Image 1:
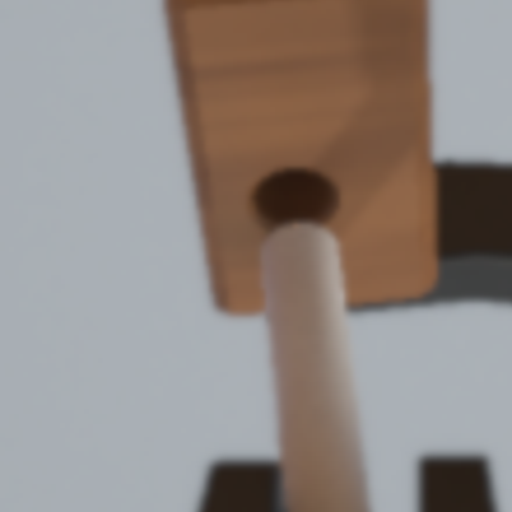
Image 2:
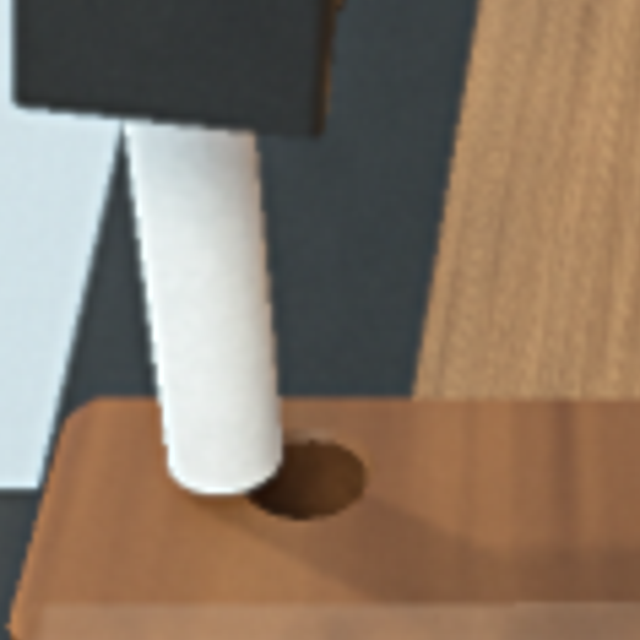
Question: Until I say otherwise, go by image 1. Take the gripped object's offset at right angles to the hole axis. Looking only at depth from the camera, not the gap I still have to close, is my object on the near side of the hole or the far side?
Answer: It's on the far side.

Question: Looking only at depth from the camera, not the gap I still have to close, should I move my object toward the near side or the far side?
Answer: Toward the near side.
